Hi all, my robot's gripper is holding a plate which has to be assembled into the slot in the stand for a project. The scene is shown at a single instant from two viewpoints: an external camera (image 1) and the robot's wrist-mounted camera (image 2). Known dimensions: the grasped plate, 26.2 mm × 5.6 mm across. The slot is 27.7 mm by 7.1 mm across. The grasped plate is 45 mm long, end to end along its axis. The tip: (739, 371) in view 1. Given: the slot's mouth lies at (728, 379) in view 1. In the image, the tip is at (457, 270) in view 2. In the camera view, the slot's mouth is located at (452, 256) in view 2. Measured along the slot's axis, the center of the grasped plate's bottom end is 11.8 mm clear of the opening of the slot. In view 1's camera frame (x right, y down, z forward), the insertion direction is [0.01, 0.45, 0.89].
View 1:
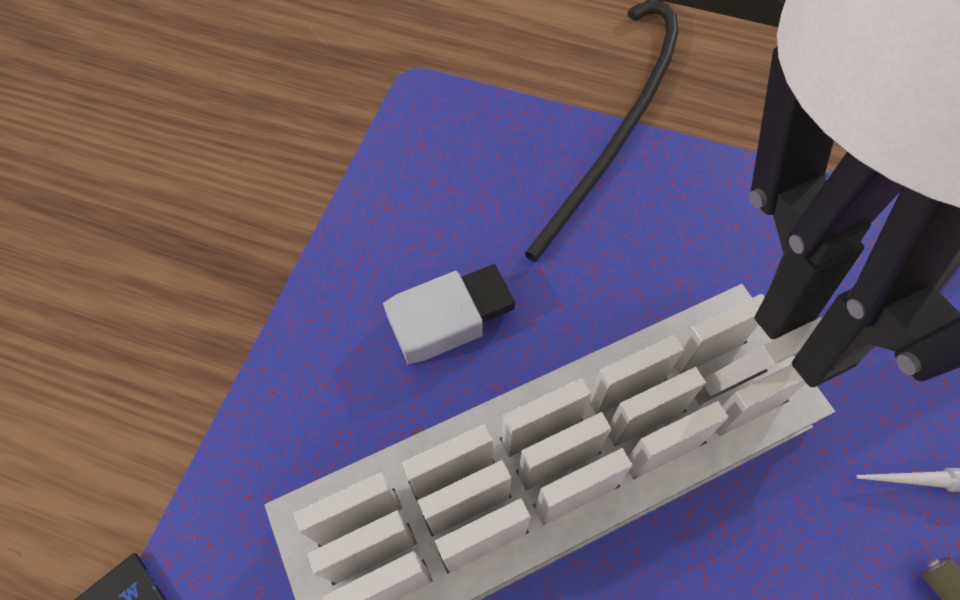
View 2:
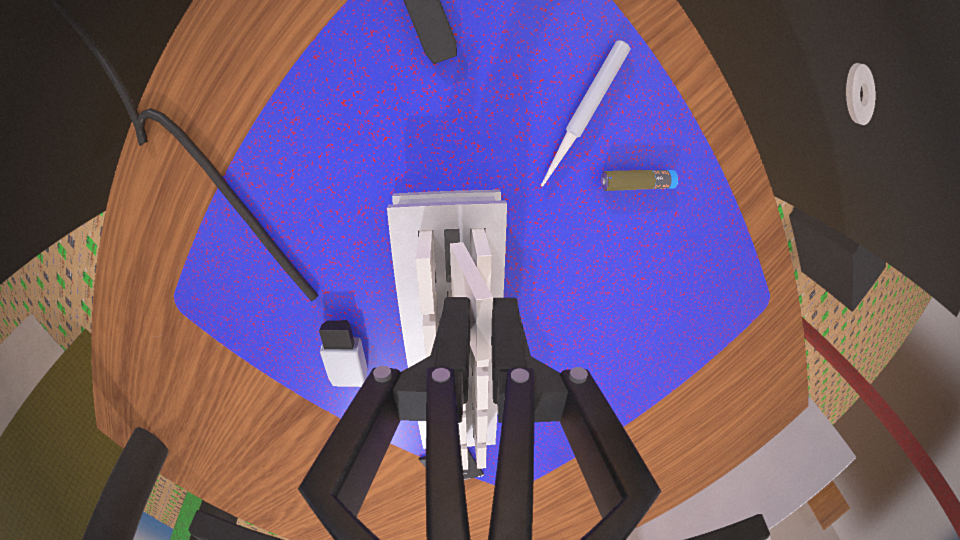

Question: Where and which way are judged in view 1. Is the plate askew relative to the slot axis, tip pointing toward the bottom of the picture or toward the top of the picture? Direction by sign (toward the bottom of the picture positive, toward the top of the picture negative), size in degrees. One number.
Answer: -8
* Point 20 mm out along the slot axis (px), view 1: (747, 356)
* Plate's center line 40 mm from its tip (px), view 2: (480, 323)
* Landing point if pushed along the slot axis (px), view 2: (456, 258)
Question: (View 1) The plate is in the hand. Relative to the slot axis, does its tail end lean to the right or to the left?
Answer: Right
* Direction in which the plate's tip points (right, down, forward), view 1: [-0.06, 0.31, 0.95]
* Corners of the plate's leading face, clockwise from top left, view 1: (701, 380), (768, 347), (778, 363), (710, 396)
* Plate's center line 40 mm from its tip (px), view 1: (801, 339)
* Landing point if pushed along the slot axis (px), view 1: (728, 384)
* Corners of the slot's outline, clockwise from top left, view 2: (443, 229), (459, 228), (460, 281), (446, 282)
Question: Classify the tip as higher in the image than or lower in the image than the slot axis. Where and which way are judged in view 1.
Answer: Lower
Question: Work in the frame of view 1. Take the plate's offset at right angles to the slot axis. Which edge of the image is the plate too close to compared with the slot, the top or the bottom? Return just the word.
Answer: bottom
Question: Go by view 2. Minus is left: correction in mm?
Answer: -1.5 mm
